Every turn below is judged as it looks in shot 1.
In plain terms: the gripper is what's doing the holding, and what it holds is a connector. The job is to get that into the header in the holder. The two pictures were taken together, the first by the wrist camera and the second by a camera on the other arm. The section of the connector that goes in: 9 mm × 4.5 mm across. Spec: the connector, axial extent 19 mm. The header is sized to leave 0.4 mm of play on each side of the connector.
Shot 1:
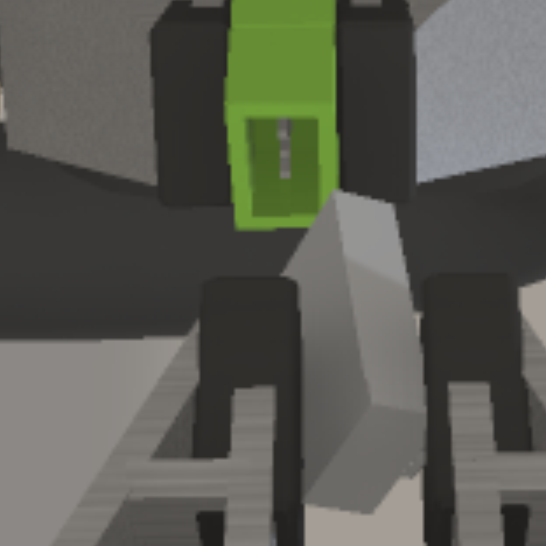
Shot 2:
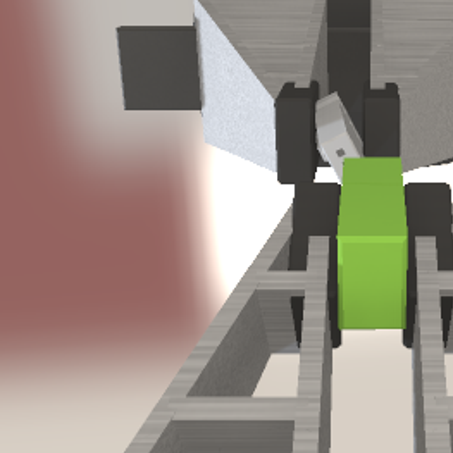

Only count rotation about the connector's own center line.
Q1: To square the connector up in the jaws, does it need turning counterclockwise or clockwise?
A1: counterclockwise
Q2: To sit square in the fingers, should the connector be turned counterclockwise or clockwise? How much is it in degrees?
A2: 26° counterclockwise
